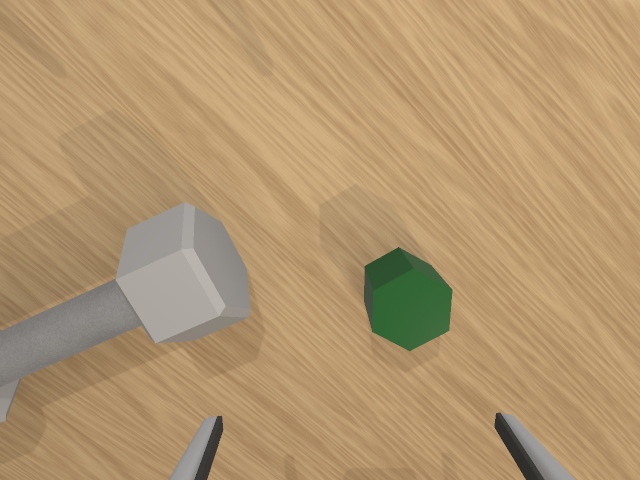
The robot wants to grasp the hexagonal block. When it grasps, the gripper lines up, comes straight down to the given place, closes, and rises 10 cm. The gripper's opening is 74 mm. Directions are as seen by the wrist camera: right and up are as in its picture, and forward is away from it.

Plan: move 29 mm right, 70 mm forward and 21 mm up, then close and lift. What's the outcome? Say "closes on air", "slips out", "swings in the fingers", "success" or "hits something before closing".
success
